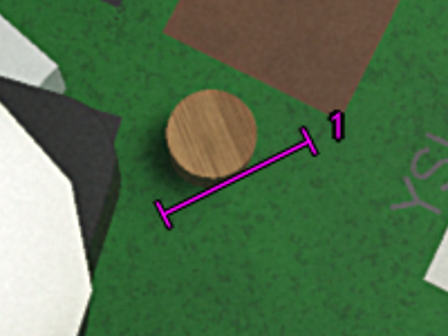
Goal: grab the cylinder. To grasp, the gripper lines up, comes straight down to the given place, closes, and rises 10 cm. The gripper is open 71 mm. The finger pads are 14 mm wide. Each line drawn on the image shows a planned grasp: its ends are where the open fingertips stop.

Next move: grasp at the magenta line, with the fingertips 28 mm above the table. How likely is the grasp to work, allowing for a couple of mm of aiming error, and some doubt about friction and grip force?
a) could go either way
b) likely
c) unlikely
c
